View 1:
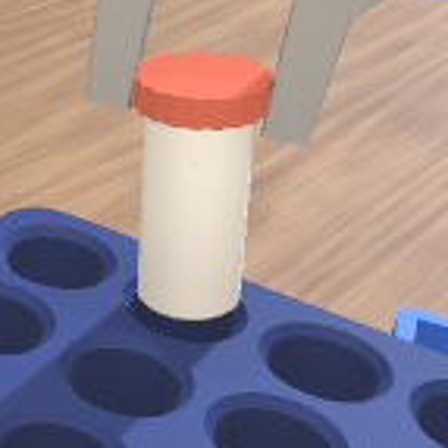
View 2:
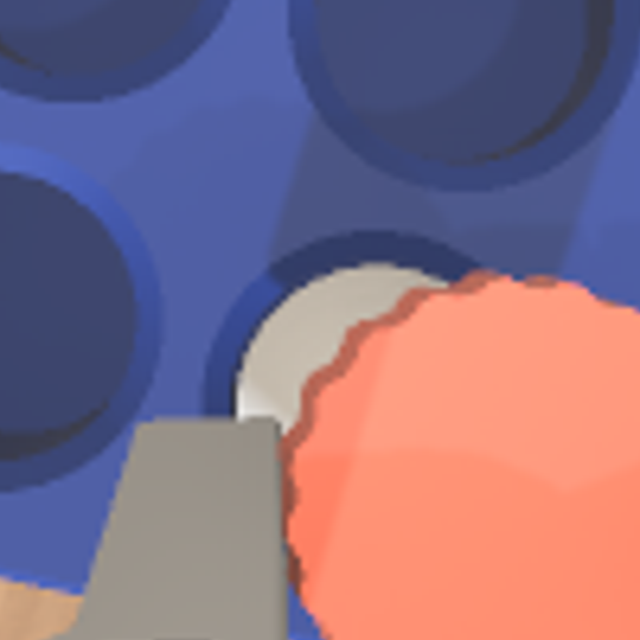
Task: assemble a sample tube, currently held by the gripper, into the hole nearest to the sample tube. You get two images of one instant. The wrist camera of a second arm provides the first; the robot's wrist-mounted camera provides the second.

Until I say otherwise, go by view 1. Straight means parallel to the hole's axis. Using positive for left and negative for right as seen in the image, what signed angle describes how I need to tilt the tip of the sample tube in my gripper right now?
8.0°
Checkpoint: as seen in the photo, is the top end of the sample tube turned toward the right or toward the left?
left
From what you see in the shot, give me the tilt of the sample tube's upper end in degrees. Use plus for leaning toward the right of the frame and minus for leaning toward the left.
-8.0°
